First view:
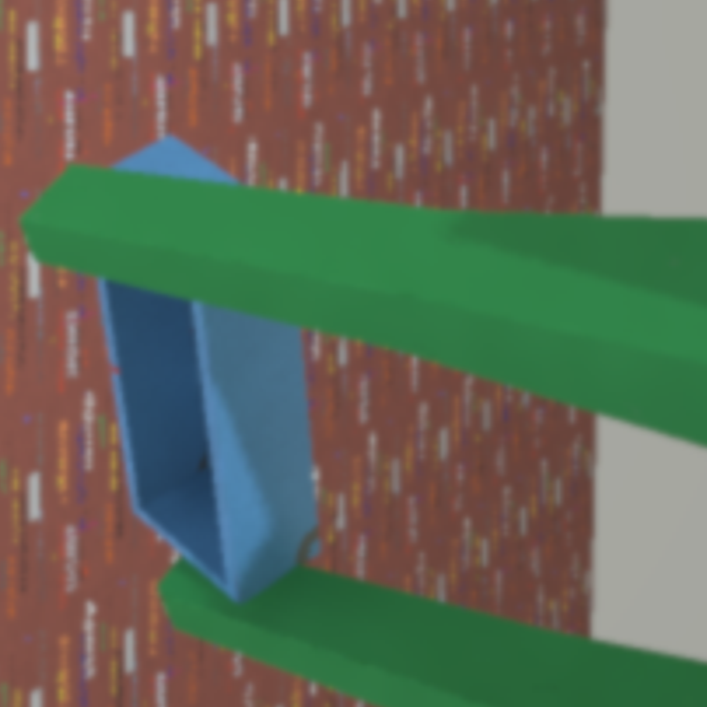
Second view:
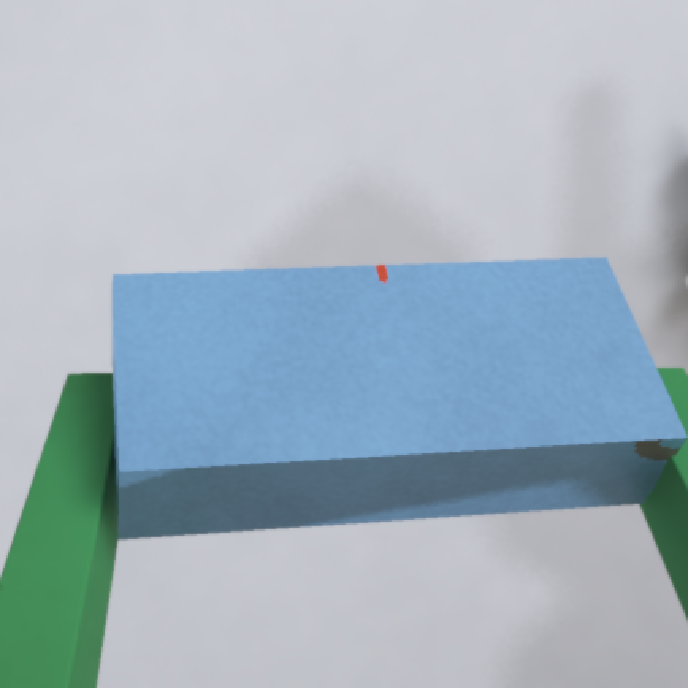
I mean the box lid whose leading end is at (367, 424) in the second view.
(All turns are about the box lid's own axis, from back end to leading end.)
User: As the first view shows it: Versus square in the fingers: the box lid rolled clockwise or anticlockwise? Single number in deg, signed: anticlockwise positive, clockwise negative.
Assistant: -7

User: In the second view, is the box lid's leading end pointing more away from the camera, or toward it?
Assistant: Away

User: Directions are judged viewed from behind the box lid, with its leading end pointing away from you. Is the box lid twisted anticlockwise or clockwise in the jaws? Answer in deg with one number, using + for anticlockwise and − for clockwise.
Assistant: 7

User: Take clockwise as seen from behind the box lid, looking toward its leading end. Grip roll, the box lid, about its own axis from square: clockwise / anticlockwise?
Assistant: Anticlockwise
